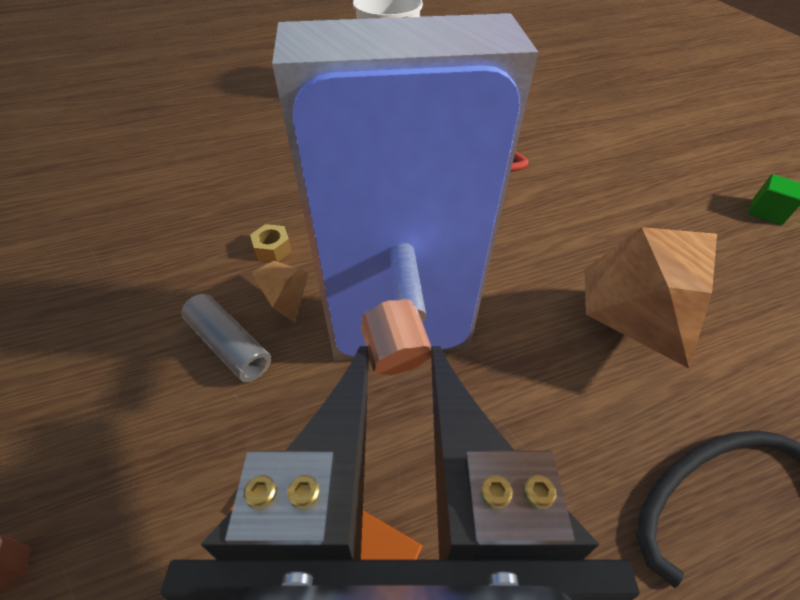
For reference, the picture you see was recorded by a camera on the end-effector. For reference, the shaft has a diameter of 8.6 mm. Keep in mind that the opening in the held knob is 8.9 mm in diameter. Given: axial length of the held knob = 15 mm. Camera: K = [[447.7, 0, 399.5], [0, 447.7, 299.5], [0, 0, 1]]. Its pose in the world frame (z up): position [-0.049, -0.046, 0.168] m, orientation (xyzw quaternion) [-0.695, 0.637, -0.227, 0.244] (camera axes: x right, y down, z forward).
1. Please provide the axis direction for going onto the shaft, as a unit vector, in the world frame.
[0.98, 0.20, 0.00]
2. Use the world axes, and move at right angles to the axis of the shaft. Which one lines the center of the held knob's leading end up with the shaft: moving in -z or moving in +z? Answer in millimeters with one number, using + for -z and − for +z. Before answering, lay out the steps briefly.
Move right ≈ 7.1 mm, along [0.20, -0.98, 0.09]
Move away from the camera ≈ 7.6 mm, along [0.02, -0.09, -1.00]
z: 7.1 × 0.09 + 7.6 × -1.0 = -7.0 mm
So: 7.0
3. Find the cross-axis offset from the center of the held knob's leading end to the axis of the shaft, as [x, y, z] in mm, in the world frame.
[1.5, -7.6, -6.9]
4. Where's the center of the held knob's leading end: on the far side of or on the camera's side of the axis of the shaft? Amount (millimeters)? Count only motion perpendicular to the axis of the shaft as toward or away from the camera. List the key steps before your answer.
Leading end at (388, 315), shaft at (412, 317)
Gap along the axis ≈ 3.4 mm
Pushed straight on, it lands at (386, 305)
Its miss has a component of 15.2 px towards the camera
Scale that way ≈ 2.0 px/mm
Offset = 15.2 / 2.0 = 7.6 mm
So: Camera's side, 7.6 mm
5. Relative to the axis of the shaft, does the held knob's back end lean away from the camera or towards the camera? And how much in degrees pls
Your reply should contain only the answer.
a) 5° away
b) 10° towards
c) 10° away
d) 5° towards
c
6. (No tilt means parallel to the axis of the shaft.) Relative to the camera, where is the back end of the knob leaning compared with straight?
Away from the camera
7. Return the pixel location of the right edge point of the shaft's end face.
(426, 315)
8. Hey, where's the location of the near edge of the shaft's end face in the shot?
(411, 309)
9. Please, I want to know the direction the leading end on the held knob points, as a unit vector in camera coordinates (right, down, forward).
[-0.30, -0.83, 0.48]
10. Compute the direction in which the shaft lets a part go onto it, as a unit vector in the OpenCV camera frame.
[-0.11, -0.77, 0.62]
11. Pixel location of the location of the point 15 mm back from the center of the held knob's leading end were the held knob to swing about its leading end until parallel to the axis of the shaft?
(393, 359)
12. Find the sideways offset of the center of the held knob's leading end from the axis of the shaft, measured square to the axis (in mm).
10.4 mm
